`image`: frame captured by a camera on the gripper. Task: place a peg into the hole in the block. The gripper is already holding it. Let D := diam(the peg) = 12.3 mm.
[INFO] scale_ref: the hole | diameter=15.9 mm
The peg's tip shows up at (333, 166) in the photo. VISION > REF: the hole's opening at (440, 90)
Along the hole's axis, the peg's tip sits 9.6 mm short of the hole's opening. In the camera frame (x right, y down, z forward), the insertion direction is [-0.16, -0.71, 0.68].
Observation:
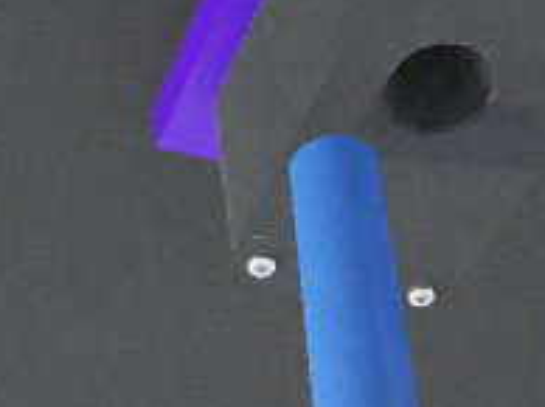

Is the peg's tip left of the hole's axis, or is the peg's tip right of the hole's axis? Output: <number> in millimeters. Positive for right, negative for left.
-17
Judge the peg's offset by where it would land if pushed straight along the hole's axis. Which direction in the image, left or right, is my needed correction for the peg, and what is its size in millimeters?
Right, 17 mm
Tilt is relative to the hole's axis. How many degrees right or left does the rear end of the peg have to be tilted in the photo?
3.8° right.
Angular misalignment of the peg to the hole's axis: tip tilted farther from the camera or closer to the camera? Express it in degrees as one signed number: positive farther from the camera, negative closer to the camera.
-1.4
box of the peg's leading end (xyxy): [289, 135, 377, 196]
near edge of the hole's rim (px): (431, 49)
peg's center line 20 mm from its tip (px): (348, 277)
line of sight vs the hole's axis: 42.3 degrees
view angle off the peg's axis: 46.0 degrees
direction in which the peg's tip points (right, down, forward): [-0.10, -0.74, 0.66]
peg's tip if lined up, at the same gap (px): (454, 135)
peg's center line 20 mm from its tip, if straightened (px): (357, 272)
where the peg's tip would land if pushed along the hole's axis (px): (323, 120)
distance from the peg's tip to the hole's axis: 17 mm
